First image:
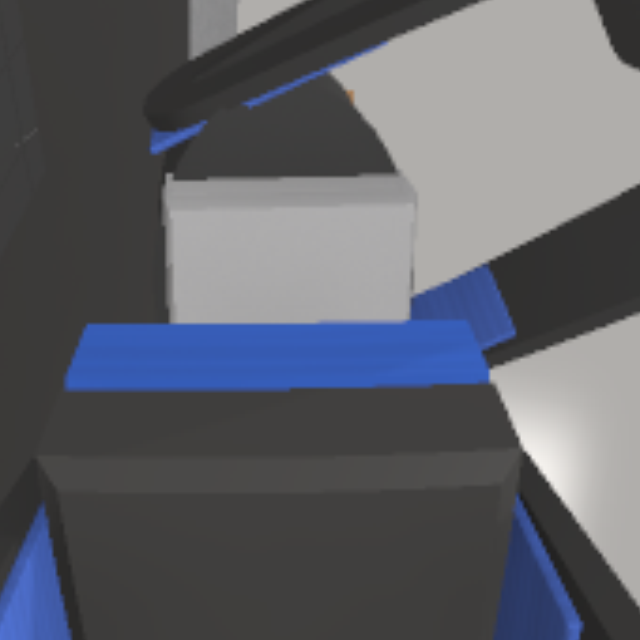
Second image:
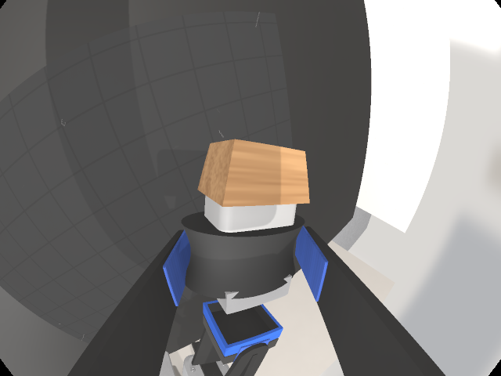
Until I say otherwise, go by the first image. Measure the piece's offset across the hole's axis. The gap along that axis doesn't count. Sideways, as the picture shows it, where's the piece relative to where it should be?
Too far right
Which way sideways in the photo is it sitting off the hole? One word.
right
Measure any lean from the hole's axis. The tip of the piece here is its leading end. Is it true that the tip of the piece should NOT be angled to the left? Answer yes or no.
no
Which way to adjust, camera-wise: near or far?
Far.
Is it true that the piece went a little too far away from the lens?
No
